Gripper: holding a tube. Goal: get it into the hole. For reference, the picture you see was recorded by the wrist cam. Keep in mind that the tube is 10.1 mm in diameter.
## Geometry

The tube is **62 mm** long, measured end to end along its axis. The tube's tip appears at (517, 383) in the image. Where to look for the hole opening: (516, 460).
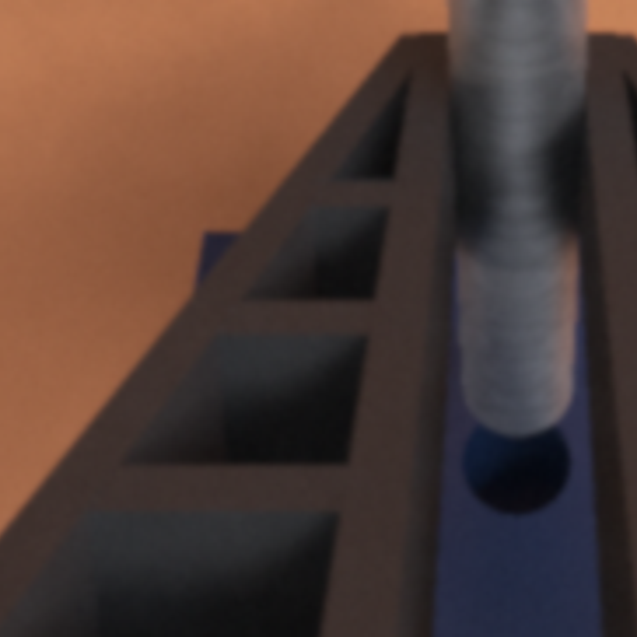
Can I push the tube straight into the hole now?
Yes. It's lined up and straight, so slide it straight in.
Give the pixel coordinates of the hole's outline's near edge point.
(516, 515)
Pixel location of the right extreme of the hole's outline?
(571, 460)
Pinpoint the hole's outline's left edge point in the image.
(462, 460)
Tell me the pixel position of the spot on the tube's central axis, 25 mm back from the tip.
(517, 222)
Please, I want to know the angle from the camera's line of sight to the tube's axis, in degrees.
29
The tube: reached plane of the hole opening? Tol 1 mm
no
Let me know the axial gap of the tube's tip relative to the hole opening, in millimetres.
14.6
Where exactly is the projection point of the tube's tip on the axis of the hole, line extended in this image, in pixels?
(516, 382)
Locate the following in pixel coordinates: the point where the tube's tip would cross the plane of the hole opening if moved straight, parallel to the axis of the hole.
(517, 461)
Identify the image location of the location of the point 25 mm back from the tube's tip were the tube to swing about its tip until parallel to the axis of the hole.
(517, 222)
